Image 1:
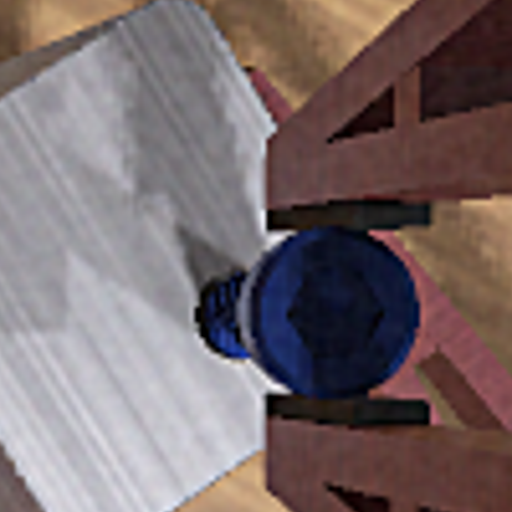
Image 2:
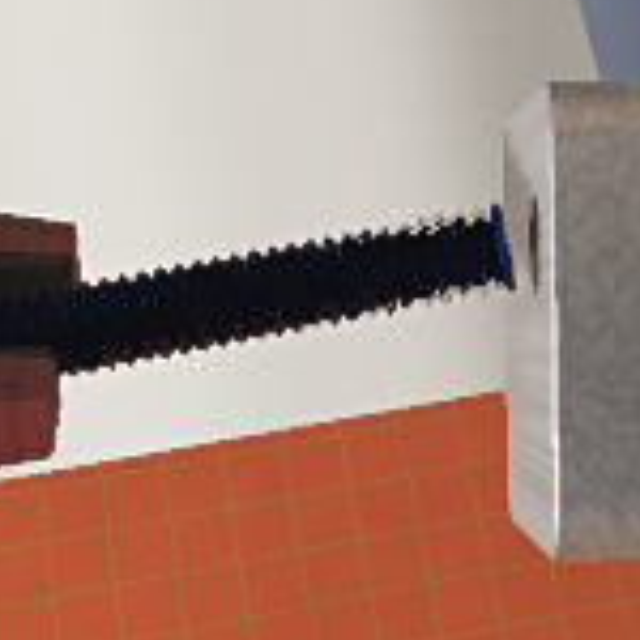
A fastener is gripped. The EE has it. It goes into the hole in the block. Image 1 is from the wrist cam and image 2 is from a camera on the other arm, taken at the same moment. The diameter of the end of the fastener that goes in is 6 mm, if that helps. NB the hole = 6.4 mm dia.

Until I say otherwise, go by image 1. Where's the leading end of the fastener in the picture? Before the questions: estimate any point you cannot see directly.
(246, 316)
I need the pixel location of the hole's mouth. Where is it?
(238, 314)
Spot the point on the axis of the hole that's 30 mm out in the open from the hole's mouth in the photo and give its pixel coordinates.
(403, 316)
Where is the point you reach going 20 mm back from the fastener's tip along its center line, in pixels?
(284, 314)
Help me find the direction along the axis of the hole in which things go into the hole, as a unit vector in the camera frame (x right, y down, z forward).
[-0.28, 0.01, 0.96]
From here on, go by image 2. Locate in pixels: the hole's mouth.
(534, 245)
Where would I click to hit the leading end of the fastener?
(508, 246)
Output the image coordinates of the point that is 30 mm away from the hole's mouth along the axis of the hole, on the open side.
(43, 250)
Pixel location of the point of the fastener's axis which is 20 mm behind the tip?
(194, 306)
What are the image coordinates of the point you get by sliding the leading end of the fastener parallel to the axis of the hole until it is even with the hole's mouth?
(535, 246)
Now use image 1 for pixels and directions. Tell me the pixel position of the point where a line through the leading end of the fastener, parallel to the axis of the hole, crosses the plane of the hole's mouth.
(239, 316)
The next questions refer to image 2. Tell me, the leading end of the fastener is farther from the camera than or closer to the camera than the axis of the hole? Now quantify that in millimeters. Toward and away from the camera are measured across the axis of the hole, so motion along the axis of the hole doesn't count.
0.1 mm closer
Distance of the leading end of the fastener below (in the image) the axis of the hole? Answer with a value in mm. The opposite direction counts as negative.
0.0
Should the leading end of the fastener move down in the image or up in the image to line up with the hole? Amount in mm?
0.0 mm
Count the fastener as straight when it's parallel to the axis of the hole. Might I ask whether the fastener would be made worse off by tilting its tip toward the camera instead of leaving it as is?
Yes
